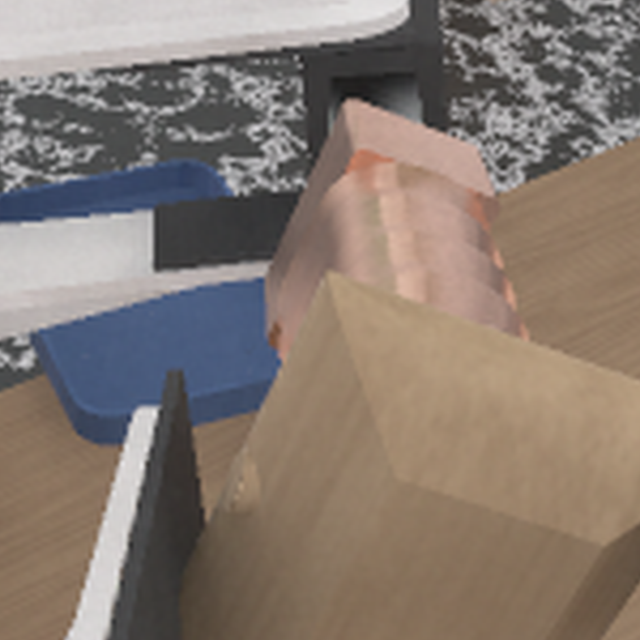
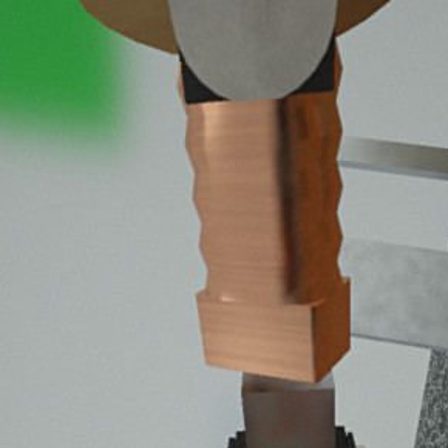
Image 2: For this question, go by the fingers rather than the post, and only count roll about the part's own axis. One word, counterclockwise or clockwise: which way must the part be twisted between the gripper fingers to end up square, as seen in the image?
counterclockwise
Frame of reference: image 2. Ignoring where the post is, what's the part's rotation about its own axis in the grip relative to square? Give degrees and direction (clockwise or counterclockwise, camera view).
28° clockwise
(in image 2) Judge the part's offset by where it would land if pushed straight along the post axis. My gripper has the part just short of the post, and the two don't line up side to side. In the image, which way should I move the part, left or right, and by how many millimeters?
Right, 1.8 mm
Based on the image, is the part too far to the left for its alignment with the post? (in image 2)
Yes
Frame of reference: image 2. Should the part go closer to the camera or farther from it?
Farther
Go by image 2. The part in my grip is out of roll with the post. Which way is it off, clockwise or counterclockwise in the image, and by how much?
Clockwise, by 28°.
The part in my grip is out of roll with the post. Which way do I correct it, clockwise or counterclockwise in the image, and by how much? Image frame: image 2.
Counterclockwise, by 28°.
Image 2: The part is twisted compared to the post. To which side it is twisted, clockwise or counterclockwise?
Clockwise
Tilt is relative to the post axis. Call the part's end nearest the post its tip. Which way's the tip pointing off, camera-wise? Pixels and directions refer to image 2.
Toward the camera.
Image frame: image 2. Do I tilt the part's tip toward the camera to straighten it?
No.
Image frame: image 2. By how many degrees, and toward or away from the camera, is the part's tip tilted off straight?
4 degrees, toward the camera.
